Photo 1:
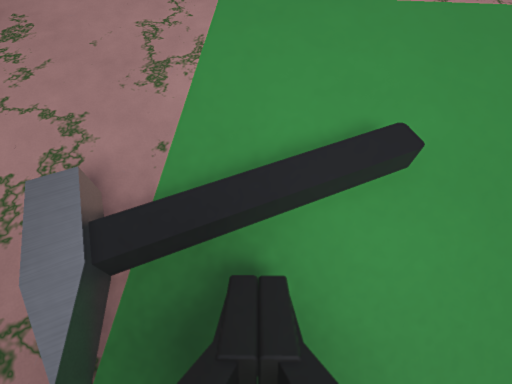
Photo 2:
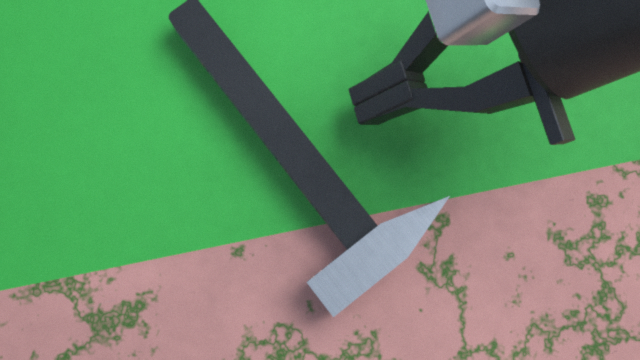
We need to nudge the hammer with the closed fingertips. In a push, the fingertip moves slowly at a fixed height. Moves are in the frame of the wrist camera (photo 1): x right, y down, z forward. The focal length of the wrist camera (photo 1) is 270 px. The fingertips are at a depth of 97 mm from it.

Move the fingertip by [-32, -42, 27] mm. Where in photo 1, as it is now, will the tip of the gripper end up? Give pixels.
[187, 183]

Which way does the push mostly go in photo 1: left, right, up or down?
up

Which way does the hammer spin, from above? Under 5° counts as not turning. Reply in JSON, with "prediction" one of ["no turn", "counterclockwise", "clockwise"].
{"prediction": "counterclockwise"}
